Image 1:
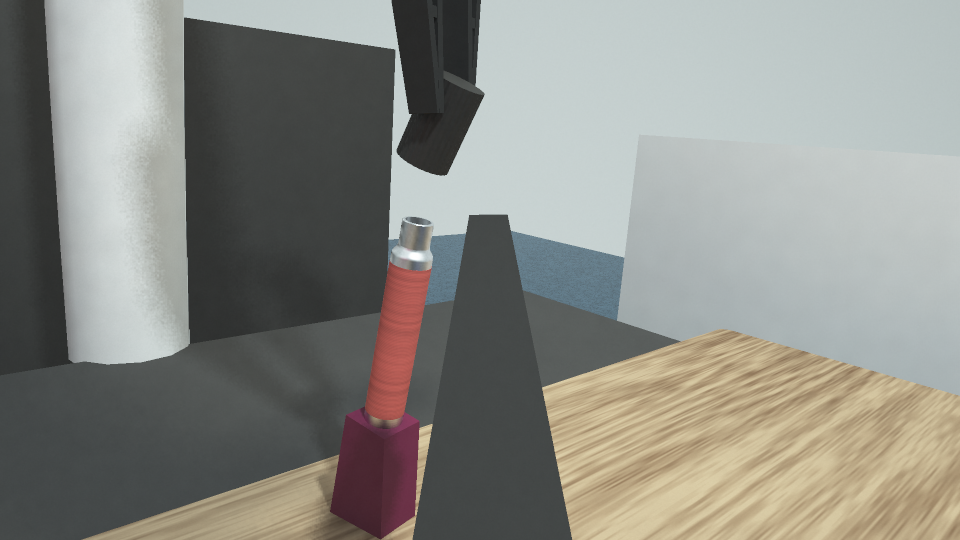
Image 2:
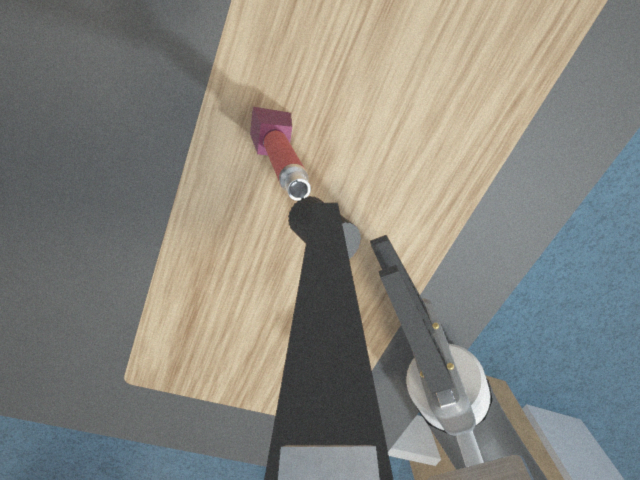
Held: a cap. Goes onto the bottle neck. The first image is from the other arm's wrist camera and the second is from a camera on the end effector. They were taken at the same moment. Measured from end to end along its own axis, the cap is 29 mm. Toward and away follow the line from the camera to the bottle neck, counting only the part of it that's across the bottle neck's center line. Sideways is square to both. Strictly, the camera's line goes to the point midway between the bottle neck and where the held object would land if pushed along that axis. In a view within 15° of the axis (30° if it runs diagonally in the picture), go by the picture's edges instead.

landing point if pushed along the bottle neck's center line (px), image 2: [297, 196]
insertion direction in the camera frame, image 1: [-0.20, 0.93, 0.30]
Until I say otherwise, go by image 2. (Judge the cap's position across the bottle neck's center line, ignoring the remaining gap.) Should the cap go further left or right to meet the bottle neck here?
right
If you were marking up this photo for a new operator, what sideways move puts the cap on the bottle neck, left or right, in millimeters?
Right, 2 mm
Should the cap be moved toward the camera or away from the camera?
toward the camera
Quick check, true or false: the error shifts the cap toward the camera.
False
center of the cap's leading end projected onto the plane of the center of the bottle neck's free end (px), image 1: [411, 221]
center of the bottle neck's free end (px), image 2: [299, 189]
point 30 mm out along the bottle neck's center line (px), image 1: [433, 136]
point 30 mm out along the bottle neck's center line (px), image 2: [312, 217]
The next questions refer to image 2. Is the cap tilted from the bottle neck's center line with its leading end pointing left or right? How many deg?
left, 14 deg
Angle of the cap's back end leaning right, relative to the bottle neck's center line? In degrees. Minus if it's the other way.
14
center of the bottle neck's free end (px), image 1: [418, 220]
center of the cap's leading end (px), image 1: [422, 161]
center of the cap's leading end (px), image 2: [306, 215]
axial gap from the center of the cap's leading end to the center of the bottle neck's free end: 21 mm
